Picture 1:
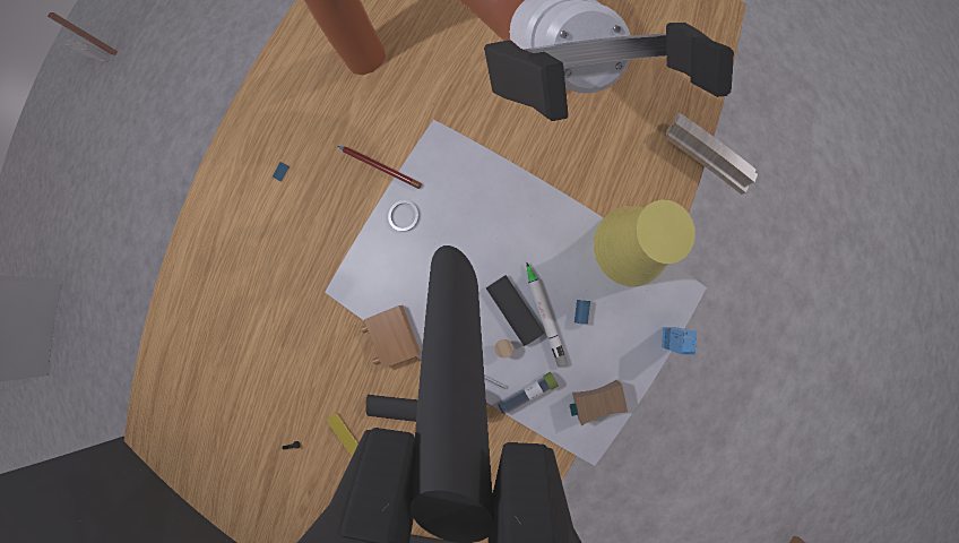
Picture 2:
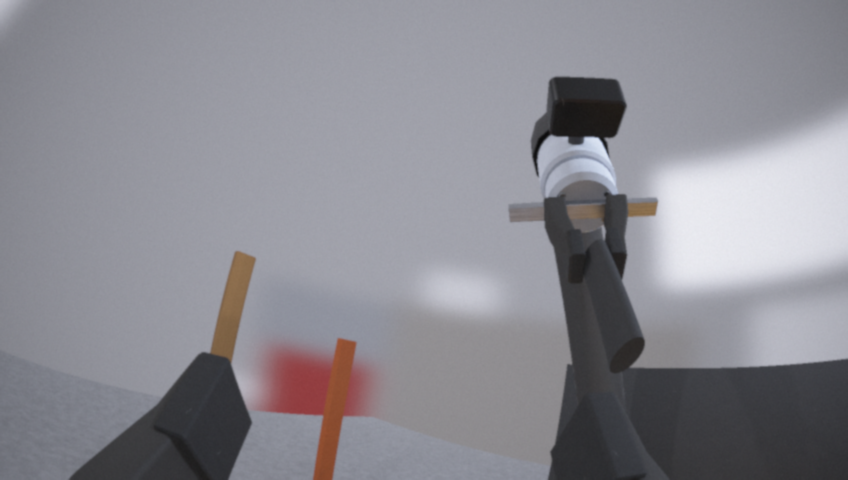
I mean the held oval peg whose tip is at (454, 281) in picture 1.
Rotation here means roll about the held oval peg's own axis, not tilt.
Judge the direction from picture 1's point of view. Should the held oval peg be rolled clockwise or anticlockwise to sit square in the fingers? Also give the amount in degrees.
17° clockwise
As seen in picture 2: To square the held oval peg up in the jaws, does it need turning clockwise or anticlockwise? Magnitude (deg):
17° anticlockwise
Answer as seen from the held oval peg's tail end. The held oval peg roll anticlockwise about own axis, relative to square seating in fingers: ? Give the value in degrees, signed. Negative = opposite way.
17
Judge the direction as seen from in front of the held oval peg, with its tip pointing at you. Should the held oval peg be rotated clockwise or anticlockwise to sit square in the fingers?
anticlockwise
